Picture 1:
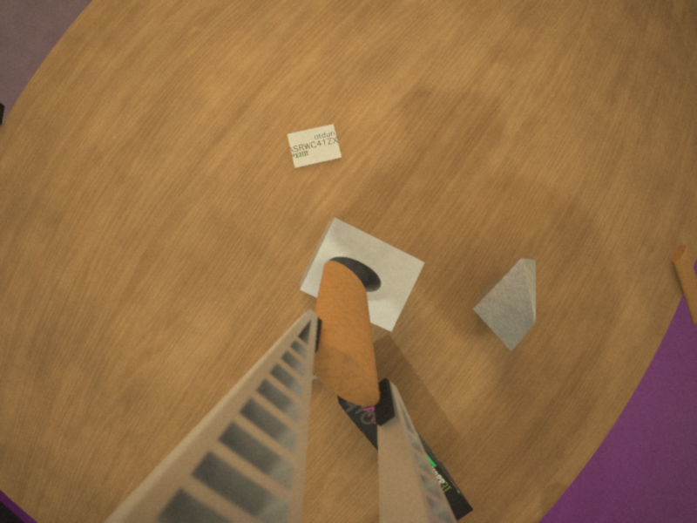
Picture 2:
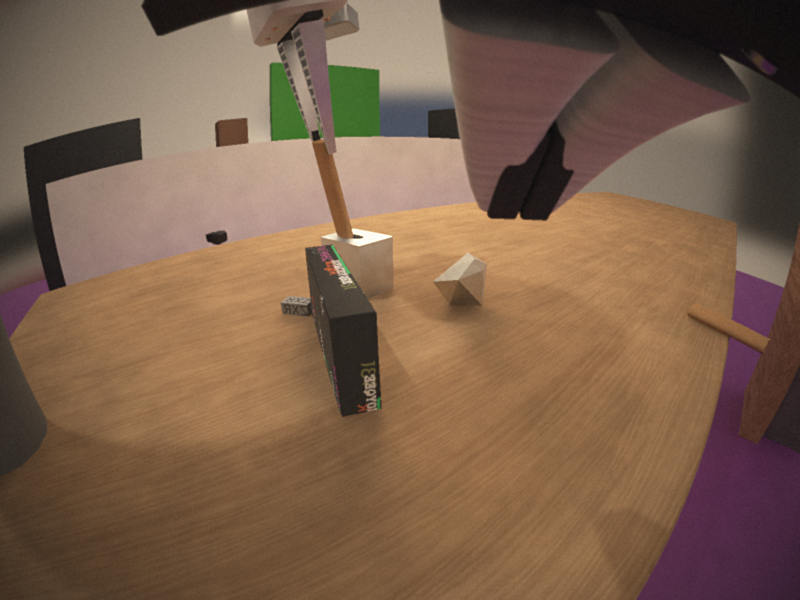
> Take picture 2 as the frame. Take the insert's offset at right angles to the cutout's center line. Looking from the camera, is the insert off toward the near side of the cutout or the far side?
Near side
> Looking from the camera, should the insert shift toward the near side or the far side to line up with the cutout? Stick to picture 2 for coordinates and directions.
Far side
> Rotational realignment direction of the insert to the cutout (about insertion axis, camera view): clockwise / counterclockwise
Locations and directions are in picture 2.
counterclockwise
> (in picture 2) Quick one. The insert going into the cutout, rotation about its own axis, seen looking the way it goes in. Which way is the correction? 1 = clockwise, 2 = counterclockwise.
2
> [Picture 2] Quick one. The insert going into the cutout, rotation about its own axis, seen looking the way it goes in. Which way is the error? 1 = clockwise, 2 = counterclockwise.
1
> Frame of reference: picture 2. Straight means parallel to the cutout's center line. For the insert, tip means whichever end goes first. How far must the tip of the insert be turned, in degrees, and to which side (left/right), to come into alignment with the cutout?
11 degrees, left
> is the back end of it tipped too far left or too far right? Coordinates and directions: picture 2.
left
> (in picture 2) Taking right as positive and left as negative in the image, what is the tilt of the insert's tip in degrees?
11°
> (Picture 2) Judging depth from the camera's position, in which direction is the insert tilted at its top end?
Toward the camera's position
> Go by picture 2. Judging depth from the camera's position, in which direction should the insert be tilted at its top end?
Away from the camera's position
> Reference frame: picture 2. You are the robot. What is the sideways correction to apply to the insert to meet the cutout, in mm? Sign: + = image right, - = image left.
+6.2 mm
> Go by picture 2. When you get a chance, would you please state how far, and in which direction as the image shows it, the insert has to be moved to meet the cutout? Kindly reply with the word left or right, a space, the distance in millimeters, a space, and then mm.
right 6.2 mm
